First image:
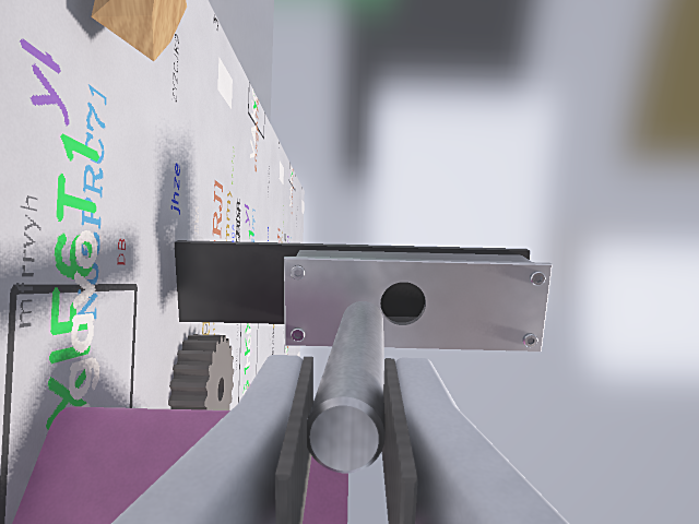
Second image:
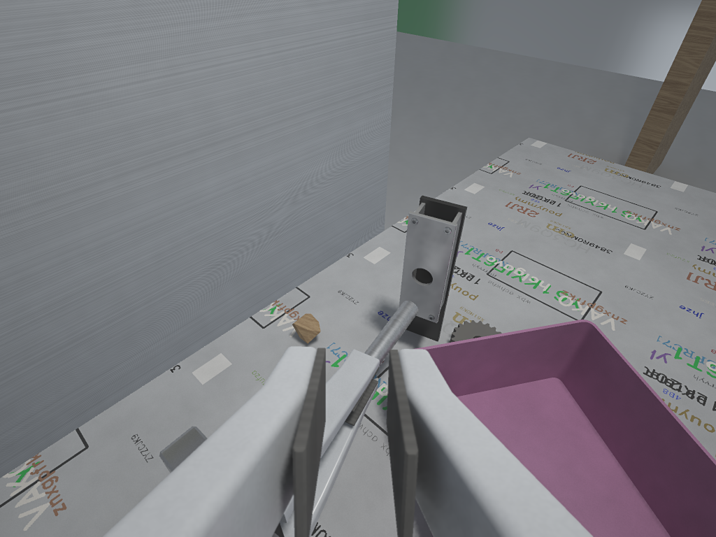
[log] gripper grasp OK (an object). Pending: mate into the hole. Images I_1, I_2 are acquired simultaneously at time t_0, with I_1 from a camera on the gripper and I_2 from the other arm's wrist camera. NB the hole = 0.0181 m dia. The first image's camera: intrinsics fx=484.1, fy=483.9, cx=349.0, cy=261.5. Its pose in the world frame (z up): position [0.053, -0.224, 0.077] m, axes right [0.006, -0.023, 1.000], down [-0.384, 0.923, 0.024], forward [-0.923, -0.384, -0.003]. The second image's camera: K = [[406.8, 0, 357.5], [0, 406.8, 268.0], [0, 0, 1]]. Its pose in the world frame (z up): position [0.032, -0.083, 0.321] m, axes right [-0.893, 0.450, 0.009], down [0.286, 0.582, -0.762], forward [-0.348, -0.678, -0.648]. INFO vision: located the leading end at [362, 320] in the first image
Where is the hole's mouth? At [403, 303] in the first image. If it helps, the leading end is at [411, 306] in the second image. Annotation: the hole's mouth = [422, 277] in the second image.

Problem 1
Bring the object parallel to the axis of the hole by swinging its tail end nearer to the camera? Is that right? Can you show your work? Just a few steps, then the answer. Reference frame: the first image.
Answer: Leading end at [362, 320]
50 mm back along its center line: [355, 368]
If it were straight, that would be at [366, 390]
The difference has a component of 22.0 px nearer to the camera
At about 3.62 px/mm, that's 22.0 / 3.62 = 6.1 mm
Its tail end leans asin(6.1 / 50) = 7° that way, so its leading end points further from the camera
=> no
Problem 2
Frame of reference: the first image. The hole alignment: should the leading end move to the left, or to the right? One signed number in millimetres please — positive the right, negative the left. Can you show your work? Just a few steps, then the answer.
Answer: Leading end at [362, 320], hole at [403, 303]
Gap along the axis ≈ 20.5 mm
Pushed straight in, it lands at [361, 302]
Its miss has a component of 40.3 px to the left
Scale that way ≈ 2.53 px/mm
Offset = 40.3 / 2.53 = 15.9 mm
=> +15.9
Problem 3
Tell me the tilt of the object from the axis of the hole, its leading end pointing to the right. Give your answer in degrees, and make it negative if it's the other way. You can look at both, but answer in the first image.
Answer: +2
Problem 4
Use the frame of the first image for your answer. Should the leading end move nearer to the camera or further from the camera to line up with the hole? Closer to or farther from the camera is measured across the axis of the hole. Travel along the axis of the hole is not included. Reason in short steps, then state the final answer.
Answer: The first image: leading end at [362, 320], hole at [403, 303]
The second image: leading end at [411, 306], hole at [422, 277]
Let g be the gap along the axis, d the offset away from the first image's camera, and s the offset to the right in the first image
s ≈ -15.9 mm
In the first image it looks 1.6 mm out along the axis: 0.33 g + 0.94 d + 0.12 s = 1.6
In the second image it looks 25.5 mm out along the axis: 0.68 g - 0.35 d - 0.64 s = 25.5
Solving: g = 20.7 mm, d = -3.5 mm
=> further
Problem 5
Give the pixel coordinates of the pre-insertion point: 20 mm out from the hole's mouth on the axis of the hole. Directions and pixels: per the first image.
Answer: [408, 321]
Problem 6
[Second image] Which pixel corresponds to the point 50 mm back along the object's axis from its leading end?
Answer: [379, 349]
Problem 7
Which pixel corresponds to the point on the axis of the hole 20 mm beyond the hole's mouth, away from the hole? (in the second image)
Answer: [413, 291]
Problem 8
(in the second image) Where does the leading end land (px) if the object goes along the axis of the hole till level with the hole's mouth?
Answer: [419, 291]
